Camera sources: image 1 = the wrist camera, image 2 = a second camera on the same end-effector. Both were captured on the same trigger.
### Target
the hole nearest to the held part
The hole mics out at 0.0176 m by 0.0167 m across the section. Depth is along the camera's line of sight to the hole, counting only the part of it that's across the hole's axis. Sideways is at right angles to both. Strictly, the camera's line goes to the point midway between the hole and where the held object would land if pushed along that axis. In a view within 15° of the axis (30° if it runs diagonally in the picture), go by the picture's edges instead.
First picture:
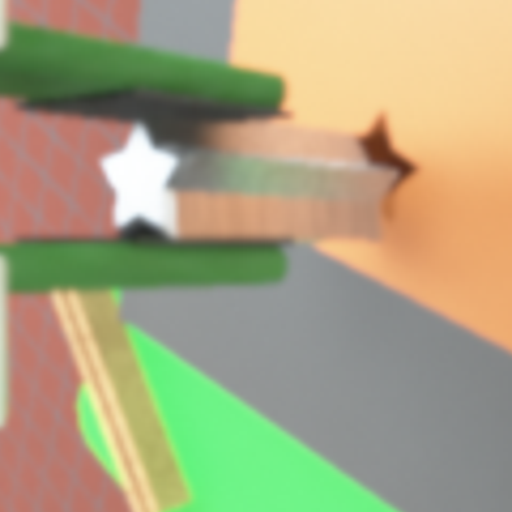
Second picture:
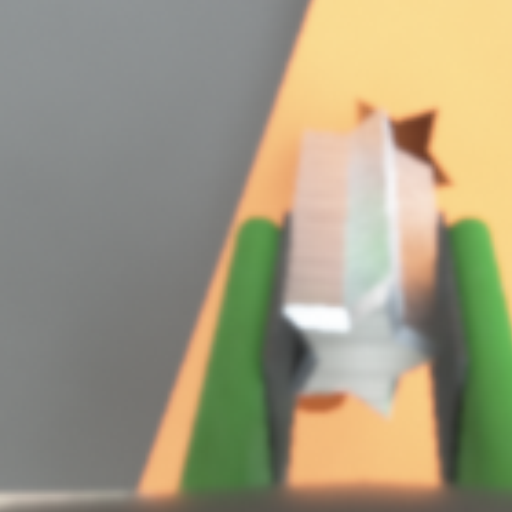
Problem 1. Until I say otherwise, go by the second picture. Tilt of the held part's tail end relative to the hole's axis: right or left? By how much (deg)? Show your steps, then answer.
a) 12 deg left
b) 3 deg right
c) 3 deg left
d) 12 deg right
Leading end at [361, 164]
30 mm back along its center line: [360, 291]
If it were straight, that would be at [305, 260]
The difference has a component of 63.1 px right
At about 9.85 px/mm, that's 63.1 / 9.85 = 6.4 mm
Its tail end leans asin(6.4 / 30) = 12° that way, so its leading end points left
=> d

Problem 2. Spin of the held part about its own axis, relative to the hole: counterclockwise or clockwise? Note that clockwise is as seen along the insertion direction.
counterclockwise

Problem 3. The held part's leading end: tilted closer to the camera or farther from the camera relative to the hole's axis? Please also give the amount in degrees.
closer, 1 deg

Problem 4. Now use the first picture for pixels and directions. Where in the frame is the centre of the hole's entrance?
[374, 167]

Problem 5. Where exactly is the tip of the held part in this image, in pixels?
[358, 193]

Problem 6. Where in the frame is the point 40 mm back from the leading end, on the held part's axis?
[148, 179]

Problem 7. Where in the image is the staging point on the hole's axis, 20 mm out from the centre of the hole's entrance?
[275, 186]

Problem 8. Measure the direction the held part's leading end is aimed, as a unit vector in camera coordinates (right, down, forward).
[0.60, 0.00, 0.80]

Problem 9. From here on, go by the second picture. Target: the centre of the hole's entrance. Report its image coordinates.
[392, 157]

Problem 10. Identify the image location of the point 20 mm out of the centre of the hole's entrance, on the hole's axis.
[364, 213]

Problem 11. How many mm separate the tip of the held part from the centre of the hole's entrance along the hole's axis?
4.0 mm

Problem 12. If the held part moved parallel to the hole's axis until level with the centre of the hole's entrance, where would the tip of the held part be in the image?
[367, 154]

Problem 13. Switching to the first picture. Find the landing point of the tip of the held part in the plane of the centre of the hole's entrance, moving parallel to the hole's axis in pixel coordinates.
[376, 189]
